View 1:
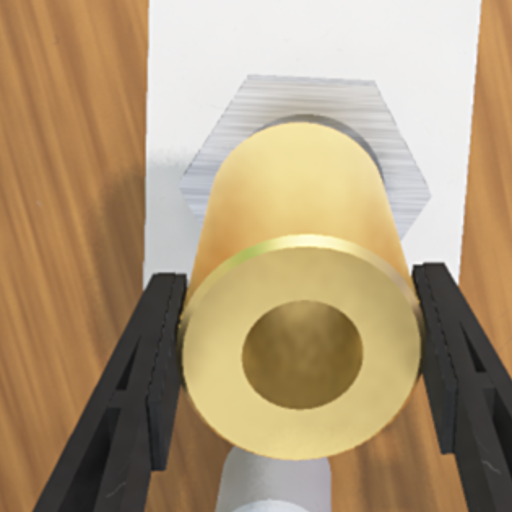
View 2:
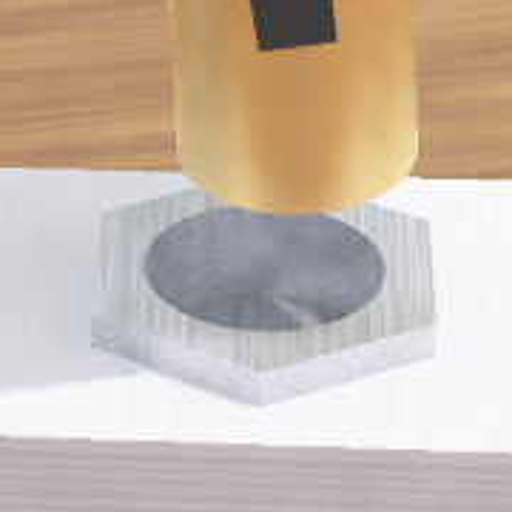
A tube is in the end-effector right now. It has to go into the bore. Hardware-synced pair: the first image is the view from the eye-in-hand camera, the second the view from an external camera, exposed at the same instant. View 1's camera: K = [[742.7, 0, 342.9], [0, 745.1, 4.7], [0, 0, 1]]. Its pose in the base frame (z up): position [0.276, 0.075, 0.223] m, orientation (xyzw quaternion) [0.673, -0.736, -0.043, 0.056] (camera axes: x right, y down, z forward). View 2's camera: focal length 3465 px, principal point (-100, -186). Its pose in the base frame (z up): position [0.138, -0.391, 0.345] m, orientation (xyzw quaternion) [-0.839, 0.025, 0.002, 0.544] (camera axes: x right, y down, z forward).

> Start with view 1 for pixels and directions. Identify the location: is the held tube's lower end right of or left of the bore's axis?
left

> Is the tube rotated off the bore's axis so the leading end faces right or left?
left

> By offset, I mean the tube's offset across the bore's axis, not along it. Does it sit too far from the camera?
No.

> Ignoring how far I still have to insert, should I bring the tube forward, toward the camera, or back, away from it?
I should bring it back.

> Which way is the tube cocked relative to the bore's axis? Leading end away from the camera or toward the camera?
toward

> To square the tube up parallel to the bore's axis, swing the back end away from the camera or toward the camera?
toward
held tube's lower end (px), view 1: (297, 207)
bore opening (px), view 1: (305, 191)
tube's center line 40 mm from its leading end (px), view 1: (301, 318)
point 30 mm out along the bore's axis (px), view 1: (301, 248)
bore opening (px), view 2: (264, 266)
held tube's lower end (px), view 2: (296, 148)
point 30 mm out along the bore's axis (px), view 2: (266, 101)
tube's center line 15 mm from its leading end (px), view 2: (294, 66)
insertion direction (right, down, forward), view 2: [0.03, 0.91, 0.41]
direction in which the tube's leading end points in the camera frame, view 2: [0.08, 0.89, 0.45]
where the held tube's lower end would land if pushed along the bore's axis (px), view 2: (294, 262)
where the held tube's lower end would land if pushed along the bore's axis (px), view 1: (301, 171)

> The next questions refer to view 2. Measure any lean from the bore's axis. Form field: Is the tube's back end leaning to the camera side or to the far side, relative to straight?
The back end leans 3° to the camera side.

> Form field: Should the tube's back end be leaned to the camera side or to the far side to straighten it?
The back end should be leaned 3° to the far side.
